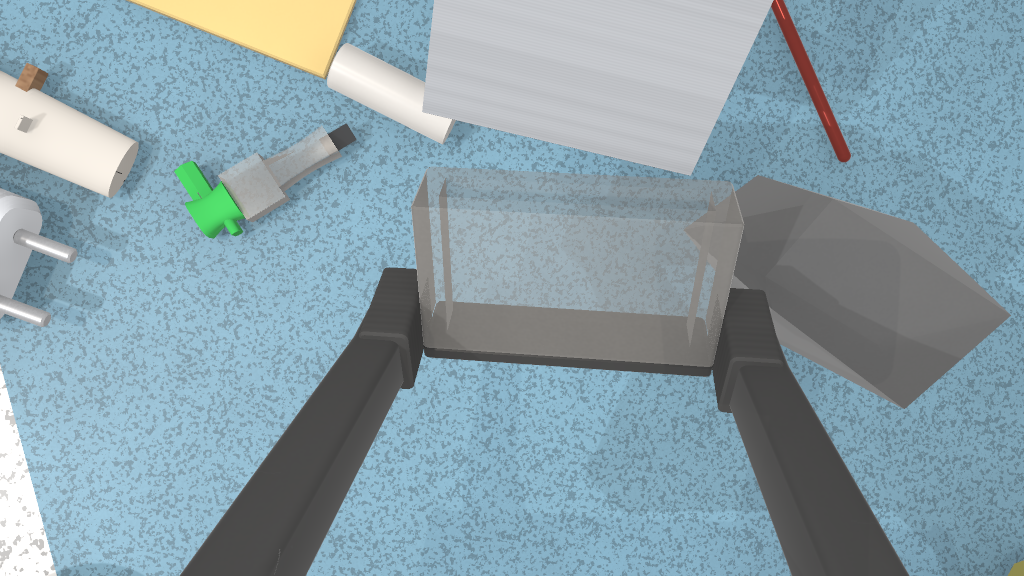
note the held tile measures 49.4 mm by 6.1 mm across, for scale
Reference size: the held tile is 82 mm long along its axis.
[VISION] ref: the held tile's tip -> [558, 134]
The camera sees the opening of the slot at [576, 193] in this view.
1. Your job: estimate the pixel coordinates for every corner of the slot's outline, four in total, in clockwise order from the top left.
[445, 177], [711, 190], [716, 211], [438, 196]

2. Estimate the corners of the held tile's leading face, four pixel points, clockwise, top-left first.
[429, 93], [689, 155], [690, 176], [422, 112]

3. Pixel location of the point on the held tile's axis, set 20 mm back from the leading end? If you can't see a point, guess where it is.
[586, 35]

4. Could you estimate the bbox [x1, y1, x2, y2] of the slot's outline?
[438, 177, 716, 211]

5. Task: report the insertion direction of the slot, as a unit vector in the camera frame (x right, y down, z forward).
[0.00, 0.80, 0.60]

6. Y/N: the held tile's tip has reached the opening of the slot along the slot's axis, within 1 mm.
no

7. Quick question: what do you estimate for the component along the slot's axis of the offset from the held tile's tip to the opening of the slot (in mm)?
11.0 mm

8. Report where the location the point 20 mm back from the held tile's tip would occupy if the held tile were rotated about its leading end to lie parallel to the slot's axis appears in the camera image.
[563, 22]

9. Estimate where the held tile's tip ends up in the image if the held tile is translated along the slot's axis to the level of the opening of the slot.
[556, 188]

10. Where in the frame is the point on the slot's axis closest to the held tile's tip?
[579, 139]

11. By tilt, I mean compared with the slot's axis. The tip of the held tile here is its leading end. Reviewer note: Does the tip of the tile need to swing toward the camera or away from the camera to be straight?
The tip needs to swing 11° toward the camera.

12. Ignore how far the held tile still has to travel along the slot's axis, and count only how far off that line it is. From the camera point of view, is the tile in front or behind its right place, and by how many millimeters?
Behind, 1.7 mm

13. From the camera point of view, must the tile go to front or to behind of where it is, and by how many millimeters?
To front, 1.7 mm

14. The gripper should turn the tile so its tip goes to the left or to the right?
So the tip goes to the right.

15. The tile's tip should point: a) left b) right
b

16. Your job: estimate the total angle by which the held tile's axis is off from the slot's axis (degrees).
16°
